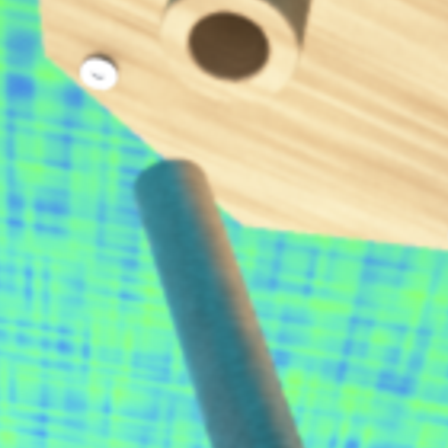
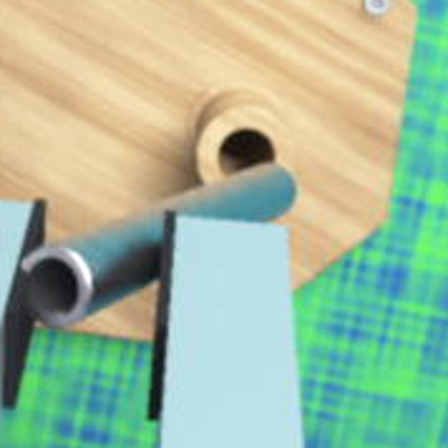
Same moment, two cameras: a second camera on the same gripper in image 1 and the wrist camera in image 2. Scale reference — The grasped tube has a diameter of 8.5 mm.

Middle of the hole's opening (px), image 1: (229, 47)
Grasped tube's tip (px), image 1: (170, 186)
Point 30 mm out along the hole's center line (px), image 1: (186, 208)
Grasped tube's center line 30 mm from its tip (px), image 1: (236, 384)
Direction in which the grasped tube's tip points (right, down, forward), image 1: [-0.34, -0.69, 0.64]
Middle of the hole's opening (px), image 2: (246, 158)
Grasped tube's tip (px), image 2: (270, 190)
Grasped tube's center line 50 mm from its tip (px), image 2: (131, 252)
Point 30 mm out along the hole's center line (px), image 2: (256, 194)
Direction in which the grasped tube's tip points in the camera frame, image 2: [0.38, 0.00, 0.93]
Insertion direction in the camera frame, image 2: [-0.01, -0.06, 1.00]
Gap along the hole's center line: 0.027 m
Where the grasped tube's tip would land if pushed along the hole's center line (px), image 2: (259, 158)
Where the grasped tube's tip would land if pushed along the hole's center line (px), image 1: (209, 46)
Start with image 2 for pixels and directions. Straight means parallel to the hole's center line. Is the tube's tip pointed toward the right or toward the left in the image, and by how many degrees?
Toward the right, 23°
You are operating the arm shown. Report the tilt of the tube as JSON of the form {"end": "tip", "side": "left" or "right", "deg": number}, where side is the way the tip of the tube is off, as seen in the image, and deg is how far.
{"end": "tip", "side": "right", "deg": 23}
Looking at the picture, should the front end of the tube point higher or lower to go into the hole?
higher
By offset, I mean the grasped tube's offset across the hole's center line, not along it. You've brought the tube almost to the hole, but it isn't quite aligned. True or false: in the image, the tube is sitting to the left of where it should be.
False
